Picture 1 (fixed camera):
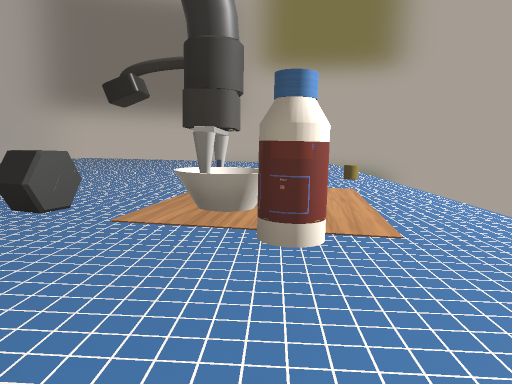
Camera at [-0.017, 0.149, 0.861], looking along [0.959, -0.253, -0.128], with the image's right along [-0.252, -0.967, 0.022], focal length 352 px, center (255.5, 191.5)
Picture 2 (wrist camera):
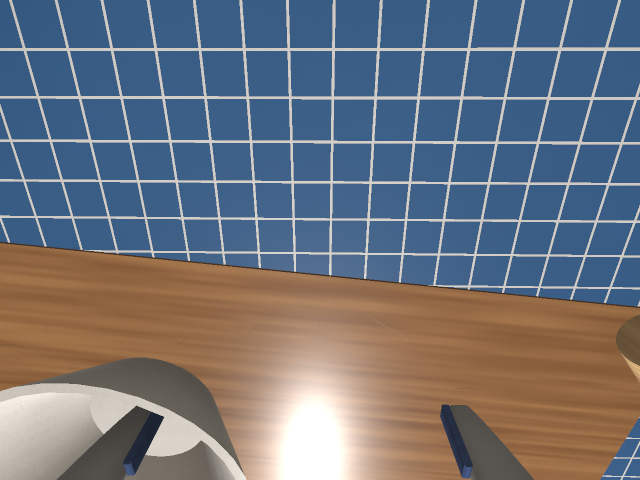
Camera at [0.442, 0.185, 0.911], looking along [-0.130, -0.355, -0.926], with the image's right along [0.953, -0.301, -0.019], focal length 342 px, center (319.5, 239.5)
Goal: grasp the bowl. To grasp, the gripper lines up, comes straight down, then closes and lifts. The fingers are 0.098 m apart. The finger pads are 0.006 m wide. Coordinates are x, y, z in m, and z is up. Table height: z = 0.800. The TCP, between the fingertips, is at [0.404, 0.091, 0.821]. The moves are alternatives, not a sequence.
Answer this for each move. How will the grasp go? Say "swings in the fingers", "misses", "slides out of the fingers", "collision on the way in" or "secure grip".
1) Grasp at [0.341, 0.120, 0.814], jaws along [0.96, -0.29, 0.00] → slides out of the fingers
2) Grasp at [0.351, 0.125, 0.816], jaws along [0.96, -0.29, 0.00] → slides out of the fingers
